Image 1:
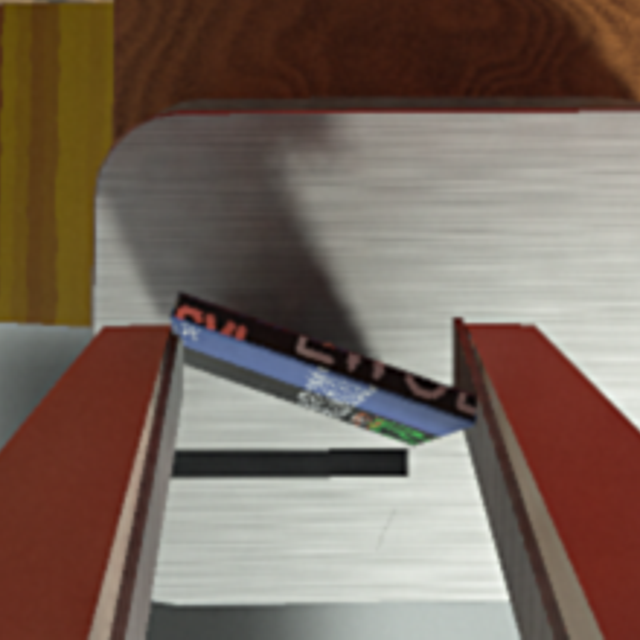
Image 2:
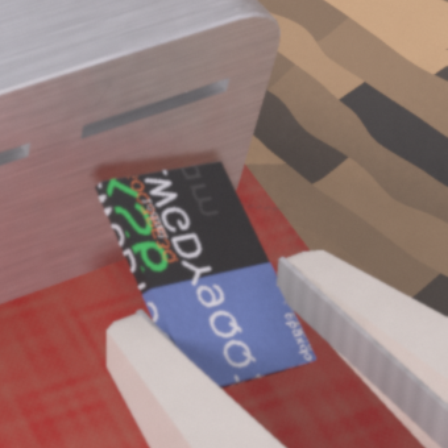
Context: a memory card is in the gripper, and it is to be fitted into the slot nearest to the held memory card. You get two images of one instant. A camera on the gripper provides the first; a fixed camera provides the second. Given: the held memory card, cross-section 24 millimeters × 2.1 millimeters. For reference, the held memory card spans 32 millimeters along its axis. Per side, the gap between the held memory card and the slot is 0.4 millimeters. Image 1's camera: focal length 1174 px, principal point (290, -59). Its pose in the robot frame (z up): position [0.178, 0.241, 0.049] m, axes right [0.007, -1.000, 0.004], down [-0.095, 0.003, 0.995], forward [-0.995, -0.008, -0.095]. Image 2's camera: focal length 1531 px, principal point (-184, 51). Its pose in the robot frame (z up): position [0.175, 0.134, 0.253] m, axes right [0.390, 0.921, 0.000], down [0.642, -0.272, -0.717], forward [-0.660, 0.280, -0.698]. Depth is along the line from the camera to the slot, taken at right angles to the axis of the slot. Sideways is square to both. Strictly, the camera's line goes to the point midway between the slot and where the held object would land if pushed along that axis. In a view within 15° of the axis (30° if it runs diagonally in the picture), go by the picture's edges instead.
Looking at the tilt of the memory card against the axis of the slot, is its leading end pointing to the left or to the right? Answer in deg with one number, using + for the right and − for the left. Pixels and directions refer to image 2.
13
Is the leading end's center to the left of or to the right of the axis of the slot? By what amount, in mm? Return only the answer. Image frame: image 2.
5.5 mm left
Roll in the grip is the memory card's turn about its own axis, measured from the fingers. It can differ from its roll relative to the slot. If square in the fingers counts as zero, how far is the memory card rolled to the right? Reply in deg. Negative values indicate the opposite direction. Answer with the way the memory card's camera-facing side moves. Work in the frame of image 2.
19
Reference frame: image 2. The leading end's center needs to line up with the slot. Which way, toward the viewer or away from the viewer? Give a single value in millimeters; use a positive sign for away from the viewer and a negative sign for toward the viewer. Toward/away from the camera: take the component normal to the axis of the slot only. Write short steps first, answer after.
Image 2: leading end at (159, 173), slot at (155, 108)
Image 1: leading end at (300, 394), slot at (288, 463)
Let g be the gap along the axis, d the offset away from image 2's camera, and s the offset to the right in image 2
s ≈ -5.5 mm
In image 2 it looks 7.8 mm out along the axis: 0.84 g + 0.54 d + 0.01 s = 7.8
In image 1 it looks -6.2 mm out along the axis: 0.32 g - 0.81 d + 0.5 s = -6.2
Solving: g = 5.3 mm, d = 6.3 mm
Answer: -6.3
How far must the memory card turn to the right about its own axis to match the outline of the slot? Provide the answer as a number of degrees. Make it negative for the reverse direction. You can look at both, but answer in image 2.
-19
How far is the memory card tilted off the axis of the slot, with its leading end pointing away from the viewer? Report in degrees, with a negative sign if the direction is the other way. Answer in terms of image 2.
-16
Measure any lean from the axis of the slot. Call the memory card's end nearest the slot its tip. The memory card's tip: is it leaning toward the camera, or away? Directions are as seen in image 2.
toward
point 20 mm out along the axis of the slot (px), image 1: (290, 543)
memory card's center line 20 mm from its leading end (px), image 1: (314, 373)
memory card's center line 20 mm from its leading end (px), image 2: (217, 298)
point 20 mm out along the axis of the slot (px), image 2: (234, 205)
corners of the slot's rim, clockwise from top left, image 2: (83, 125), (229, 77), (226, 91), (80, 139)
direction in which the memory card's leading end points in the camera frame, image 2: [-0.33, -0.86, 0.39]
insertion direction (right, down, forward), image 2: [-0.39, -0.64, 0.66]
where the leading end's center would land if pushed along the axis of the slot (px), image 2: (140, 148)
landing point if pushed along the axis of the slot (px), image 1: (300, 380)
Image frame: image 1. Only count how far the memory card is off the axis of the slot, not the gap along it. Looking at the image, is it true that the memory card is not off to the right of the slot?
No
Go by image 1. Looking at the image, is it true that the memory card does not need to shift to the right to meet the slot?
Yes
